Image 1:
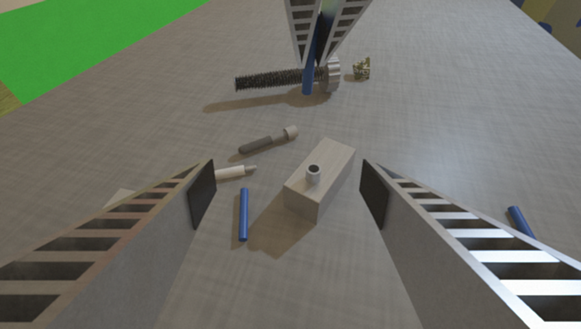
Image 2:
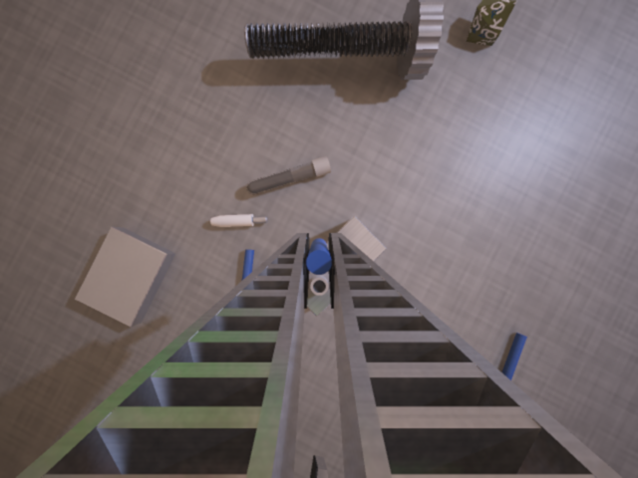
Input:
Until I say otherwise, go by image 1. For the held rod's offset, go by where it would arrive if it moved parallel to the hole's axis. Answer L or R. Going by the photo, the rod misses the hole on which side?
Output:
L
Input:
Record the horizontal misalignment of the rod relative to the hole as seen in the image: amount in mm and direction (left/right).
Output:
8.1 mm left
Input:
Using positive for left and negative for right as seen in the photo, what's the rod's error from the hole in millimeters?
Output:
+8.1 mm
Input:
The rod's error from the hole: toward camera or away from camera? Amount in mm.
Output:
Away from camera, 24.0 mm.
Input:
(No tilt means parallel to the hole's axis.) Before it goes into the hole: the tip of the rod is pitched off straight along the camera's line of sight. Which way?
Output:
Away from the lens
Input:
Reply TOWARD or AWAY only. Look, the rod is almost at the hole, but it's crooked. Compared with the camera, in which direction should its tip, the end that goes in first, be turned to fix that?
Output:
TOWARD
